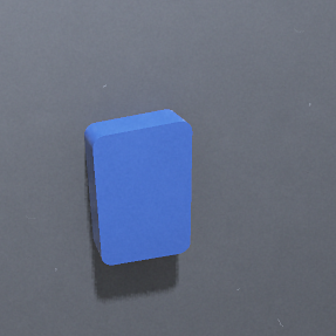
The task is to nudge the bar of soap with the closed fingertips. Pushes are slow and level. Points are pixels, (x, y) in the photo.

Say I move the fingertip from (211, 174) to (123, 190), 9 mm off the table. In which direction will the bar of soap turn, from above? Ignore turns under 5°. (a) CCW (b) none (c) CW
b
